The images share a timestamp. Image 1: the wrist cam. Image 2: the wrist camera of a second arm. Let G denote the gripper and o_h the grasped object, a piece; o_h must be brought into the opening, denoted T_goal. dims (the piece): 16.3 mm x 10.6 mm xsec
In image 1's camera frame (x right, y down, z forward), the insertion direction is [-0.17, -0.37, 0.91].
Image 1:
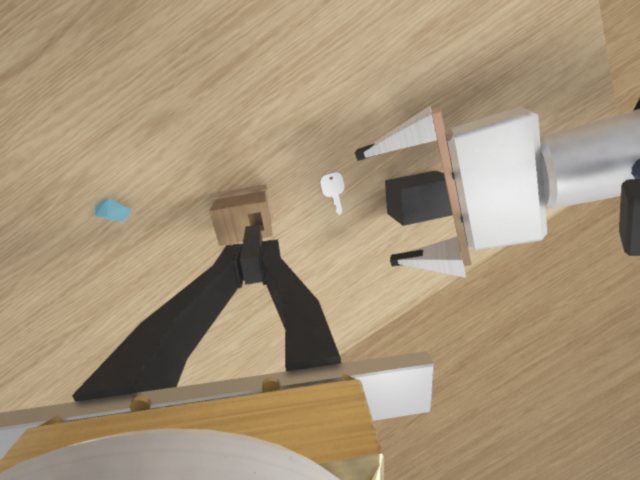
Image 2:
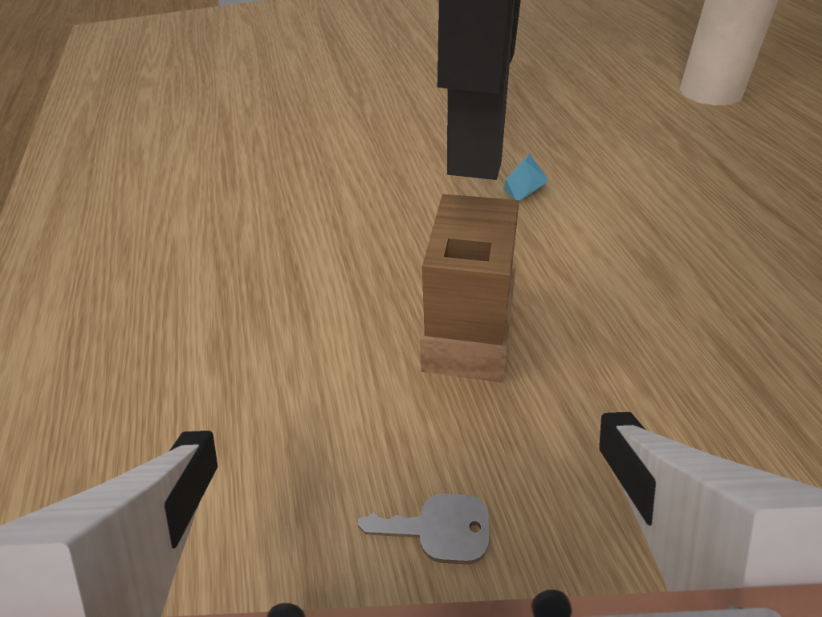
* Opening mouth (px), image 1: [256, 222]
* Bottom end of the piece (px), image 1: [254, 235]
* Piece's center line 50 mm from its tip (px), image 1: [252, 266]
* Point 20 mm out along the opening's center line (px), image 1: [255, 230]
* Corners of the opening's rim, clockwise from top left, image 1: [247, 214], [260, 211], [264, 230], [251, 232]
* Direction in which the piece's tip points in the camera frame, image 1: [-0.17, -0.37, 0.91]
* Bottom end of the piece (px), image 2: [474, 168]
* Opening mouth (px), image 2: [467, 249]
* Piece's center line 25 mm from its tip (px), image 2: [477, 95]
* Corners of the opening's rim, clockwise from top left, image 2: [448, 238], [491, 242], [488, 261], [443, 257]
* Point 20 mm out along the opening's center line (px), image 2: [469, 204]
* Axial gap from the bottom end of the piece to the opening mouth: 34.3 mm
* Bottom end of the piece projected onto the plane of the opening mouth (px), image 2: [471, 249]
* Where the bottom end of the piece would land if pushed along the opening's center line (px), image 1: [255, 221]

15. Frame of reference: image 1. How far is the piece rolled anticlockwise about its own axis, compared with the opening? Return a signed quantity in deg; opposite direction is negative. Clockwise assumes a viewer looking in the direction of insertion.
-2.9

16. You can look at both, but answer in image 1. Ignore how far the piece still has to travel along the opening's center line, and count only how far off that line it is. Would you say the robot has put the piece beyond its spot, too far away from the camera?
No
